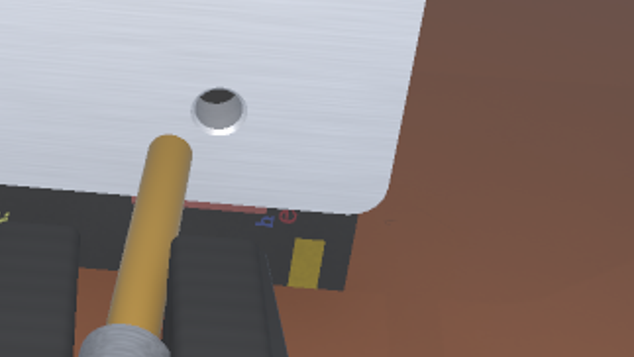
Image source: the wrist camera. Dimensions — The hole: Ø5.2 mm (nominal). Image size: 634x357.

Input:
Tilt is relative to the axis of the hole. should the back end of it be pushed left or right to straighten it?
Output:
right
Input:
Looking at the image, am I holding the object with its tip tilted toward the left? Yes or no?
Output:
No
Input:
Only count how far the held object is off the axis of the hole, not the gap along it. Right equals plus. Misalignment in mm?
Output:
-5.5 mm
